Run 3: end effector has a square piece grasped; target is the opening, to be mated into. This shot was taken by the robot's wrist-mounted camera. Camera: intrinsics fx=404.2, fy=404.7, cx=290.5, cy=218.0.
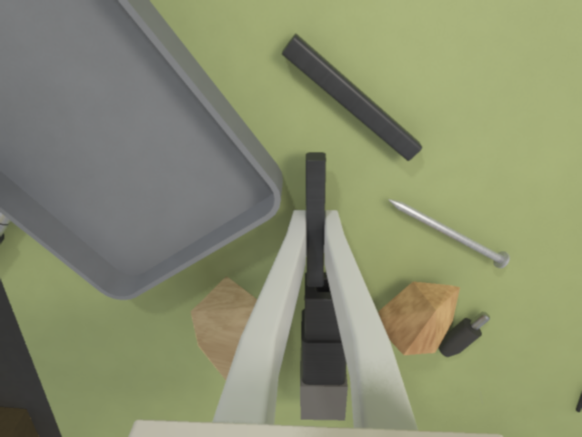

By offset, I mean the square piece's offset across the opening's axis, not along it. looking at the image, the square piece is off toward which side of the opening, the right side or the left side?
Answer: the left side
